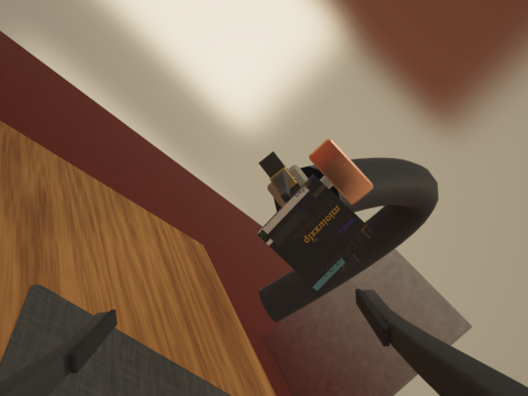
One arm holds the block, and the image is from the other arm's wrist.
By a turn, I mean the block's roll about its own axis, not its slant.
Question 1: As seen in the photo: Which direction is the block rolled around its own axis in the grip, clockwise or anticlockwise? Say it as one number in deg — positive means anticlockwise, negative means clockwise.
8.6
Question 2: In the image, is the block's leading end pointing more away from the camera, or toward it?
toward
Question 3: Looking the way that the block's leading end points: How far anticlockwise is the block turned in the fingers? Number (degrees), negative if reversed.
-8.6
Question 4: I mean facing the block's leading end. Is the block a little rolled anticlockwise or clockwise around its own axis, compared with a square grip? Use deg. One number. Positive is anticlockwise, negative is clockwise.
8.6
